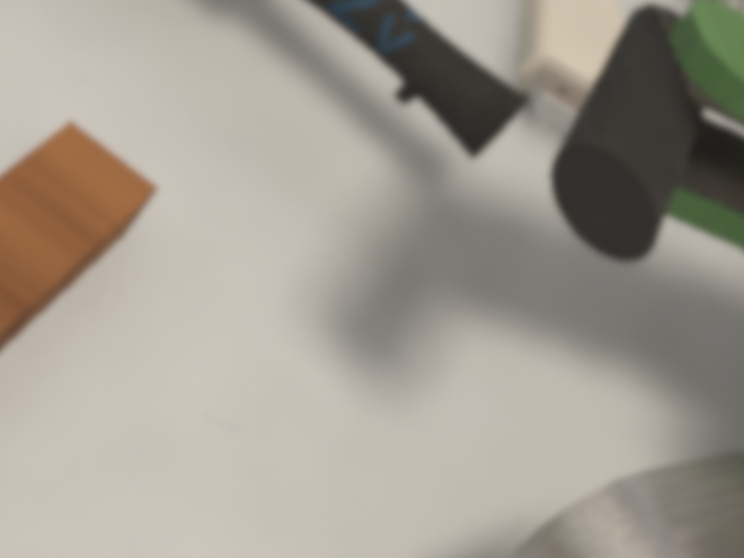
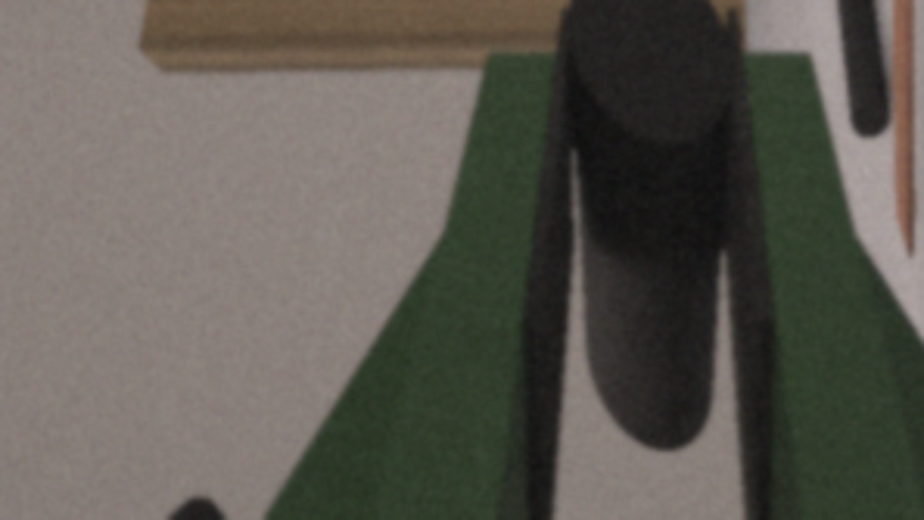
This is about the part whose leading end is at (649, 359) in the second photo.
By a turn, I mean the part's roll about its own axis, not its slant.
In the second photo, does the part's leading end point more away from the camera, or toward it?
away

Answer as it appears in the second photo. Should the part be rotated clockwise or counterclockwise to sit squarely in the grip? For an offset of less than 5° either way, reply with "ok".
clockwise

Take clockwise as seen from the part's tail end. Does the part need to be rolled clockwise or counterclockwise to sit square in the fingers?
clockwise
